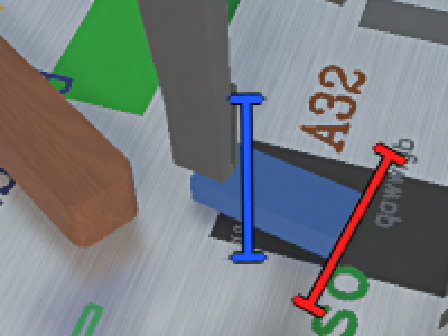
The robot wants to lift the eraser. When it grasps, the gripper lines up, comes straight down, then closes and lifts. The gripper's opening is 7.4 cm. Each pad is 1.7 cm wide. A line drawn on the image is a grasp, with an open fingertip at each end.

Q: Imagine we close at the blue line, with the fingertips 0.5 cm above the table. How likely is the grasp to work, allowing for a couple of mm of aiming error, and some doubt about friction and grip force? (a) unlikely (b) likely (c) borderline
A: b
